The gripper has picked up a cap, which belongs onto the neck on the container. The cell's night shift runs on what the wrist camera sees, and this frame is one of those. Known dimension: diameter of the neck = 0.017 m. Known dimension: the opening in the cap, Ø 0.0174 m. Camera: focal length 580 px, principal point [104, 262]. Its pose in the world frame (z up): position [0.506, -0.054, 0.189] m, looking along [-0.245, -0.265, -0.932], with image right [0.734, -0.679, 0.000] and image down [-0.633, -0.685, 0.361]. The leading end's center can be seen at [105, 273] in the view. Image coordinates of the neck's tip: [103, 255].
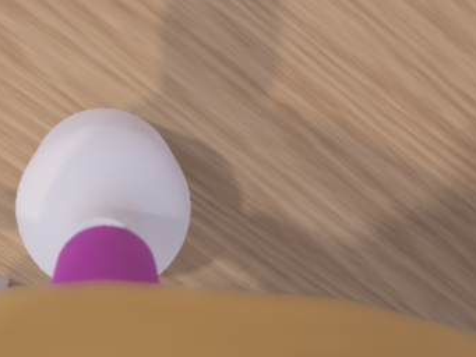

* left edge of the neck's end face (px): [64, 255]
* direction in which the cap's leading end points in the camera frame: [0.01, -0.35, 0.94]
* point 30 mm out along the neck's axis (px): [102, 315]
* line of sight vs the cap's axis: 21 degrees
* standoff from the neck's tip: 12.9 mm
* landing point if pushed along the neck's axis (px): [105, 250]
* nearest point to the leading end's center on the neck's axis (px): [102, 277]
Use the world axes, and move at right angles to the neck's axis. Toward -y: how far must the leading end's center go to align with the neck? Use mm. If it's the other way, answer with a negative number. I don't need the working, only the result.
+0.3
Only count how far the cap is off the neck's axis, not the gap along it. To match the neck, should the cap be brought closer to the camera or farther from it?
Farther
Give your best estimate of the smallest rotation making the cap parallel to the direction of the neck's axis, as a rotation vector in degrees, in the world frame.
[1, 0, 0]
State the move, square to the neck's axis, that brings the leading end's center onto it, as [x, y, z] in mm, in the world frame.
[-1.1, -0.3, 0.0]
